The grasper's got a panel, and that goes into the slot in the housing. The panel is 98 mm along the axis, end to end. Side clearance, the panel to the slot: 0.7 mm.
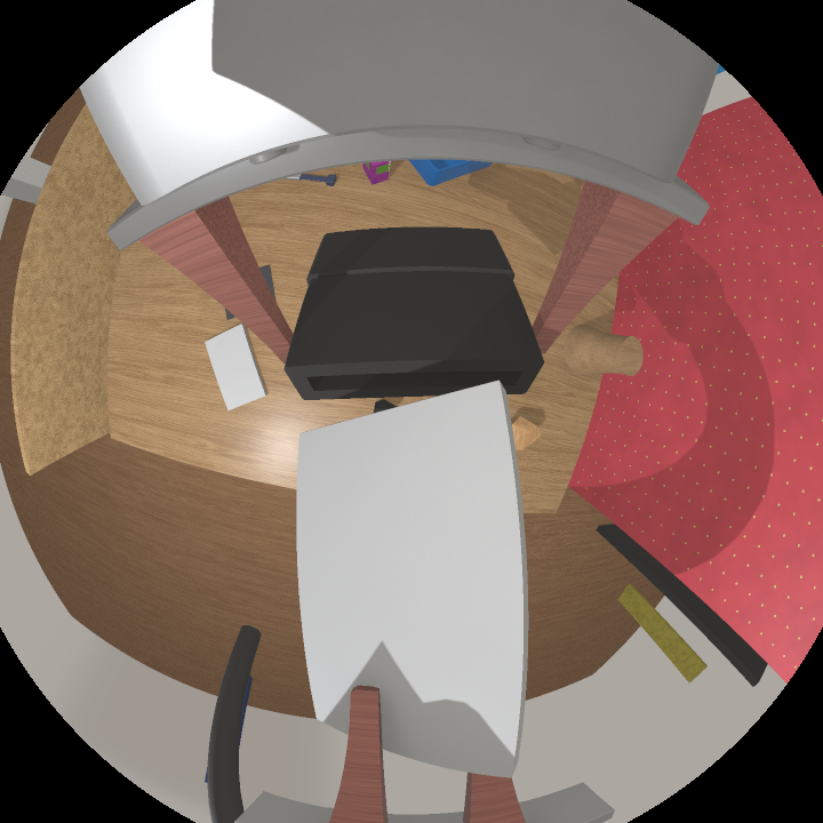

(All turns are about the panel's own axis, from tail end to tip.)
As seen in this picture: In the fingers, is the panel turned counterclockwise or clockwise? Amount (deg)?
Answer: 29.4° counterclockwise

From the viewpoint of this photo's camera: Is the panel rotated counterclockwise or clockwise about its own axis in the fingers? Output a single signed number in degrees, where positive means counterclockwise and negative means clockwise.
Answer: 29.4
